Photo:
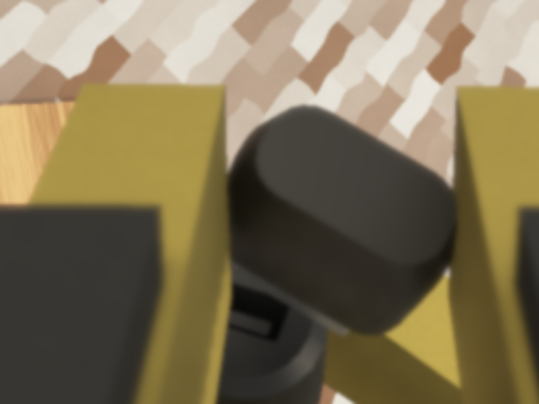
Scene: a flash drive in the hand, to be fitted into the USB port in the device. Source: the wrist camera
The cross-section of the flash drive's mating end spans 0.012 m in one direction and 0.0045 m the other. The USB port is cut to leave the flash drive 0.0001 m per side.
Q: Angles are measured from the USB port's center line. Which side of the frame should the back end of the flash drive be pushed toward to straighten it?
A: Left
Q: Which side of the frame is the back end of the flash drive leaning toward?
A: Right
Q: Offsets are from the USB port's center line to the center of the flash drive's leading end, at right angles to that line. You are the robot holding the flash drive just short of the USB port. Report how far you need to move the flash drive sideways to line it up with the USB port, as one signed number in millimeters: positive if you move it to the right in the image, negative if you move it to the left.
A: -7.1 mm
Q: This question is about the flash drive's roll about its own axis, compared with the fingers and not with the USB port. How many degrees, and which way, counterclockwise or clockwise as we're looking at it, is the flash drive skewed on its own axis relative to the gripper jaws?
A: 29 degrees clockwise
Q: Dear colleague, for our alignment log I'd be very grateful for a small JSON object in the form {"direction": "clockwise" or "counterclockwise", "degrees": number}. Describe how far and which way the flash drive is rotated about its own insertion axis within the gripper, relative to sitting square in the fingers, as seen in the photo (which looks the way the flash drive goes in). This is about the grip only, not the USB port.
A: {"direction": "clockwise", "degrees": 29}
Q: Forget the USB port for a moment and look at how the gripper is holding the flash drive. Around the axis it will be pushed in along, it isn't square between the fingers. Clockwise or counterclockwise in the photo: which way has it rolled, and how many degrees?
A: clockwise, 29 degrees
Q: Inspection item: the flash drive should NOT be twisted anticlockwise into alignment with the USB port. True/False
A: False
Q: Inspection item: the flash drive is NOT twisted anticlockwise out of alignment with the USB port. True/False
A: True
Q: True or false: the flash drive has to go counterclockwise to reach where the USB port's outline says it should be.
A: True.
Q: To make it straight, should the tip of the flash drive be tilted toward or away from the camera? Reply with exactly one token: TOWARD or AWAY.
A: TOWARD
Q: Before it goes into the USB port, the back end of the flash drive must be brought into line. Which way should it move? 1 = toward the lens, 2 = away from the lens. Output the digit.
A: 2
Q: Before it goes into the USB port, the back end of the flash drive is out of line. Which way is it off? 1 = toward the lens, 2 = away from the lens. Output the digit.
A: 1
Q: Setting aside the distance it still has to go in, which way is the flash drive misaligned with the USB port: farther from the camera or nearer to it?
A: Nearer
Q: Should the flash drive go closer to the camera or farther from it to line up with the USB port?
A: Farther
